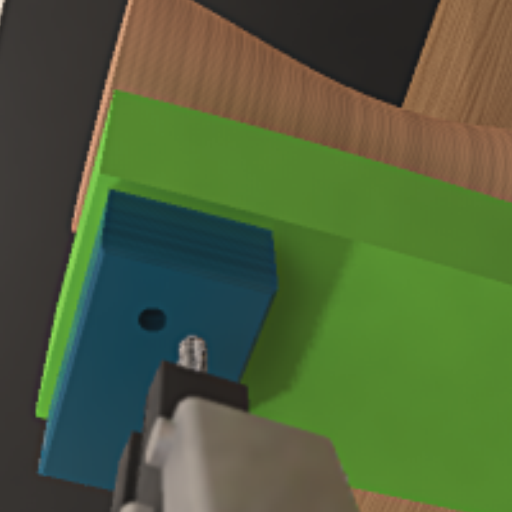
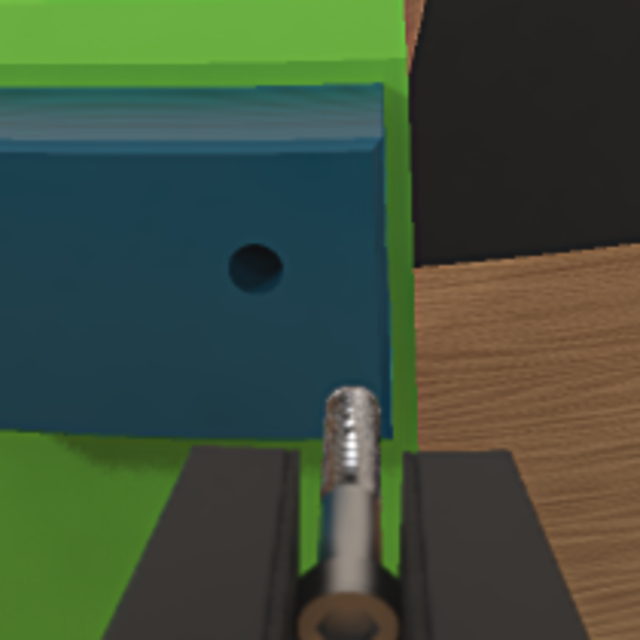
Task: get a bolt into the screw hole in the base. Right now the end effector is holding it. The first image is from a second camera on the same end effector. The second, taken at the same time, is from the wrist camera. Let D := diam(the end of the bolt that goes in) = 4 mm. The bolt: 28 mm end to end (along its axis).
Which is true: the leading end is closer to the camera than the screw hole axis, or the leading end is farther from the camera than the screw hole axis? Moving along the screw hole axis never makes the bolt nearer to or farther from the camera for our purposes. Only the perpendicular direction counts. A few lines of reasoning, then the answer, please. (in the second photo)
The second photo: leading end at (352, 407), screw hole at (255, 269)
The first photo: leading end at (193, 347), screw hole at (152, 319)
Let g be the gap along the axis, d the offset away from the second photo's camera, and s the offset to the right in the second photo
s ≈ 9.3 mm
In the second photo it looks 8.5 mm out along the axis: 0.4 g + 0.91 d - 0.1 s = 8.5
In the first photo it looks 3.5 mm out along the axis: 0.58 g + 0.31 d - 0.76 s = 3.5
Solving: g = 16.6 mm, d = 3.1 mm
Answer: Farther

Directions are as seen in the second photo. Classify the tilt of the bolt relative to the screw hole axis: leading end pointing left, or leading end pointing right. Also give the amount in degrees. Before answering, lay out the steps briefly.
Leading end at (352, 407)
20 mm back along its center line: (349, 553)
If it were straight, that would be at (343, 562)
The difference has a component of 4.7 px right
At about 16.8 px/mm, that's 4.7 / 16.8 = 0.3 mm
Its rear end leans asin(0.3 / 20) = 1° that way, so its leading end points left
Answer: Left, 1°

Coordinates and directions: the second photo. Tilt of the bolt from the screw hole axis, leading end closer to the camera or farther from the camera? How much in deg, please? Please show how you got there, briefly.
Leading end at (352, 407)
20 mm back along its center line: (349, 553)
If it were straight, that would be at (343, 562)
The difference has a component of 9.1 px closer to the camera
At about 12.85 px/mm, that's 9.1 / 12.85 = 0.7 mm
Its rear end leans asin(0.7 / 20) = 2° that way, so its leading end points farther from the camera
Answer: Farther, 2°

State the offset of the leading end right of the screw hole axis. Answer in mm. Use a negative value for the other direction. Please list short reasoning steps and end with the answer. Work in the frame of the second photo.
Leading end at (352, 407), screw hole at (255, 269)
Gap along the axis ≈ 16.8 mm
Pushed straight in, it lands at (357, 315)
Its miss has a component of 108.2 px right
Scale that way ≈ 11.65 px/mm
Offset = 108.2 / 11.65 = 9.3 mm
Answer: 9.3
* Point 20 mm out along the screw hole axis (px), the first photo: (147, 397)
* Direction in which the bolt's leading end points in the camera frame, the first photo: [0.08, -0.59, 0.80]
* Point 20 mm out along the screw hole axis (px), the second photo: (227, 375)
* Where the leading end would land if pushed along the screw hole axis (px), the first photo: (194, 284)
